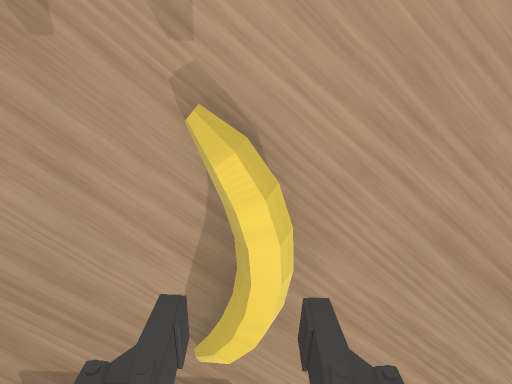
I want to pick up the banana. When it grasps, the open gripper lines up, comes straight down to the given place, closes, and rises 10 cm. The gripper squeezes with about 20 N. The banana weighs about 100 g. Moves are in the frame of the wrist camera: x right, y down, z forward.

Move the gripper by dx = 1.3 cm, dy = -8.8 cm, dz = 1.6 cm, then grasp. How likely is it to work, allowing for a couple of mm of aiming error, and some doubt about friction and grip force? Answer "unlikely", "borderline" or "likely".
unlikely

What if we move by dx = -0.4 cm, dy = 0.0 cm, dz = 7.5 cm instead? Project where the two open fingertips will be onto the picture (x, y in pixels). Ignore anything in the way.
(205, 272) and (278, 274)

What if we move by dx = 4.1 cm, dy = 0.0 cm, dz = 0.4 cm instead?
(286, 312) and (394, 315)

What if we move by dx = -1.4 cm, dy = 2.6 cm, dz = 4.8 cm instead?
(181, 330) and (264, 332)

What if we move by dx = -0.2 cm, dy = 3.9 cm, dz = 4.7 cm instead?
(202, 353) and (286, 355)

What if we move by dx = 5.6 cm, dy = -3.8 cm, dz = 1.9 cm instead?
(314, 222) and (412, 224)
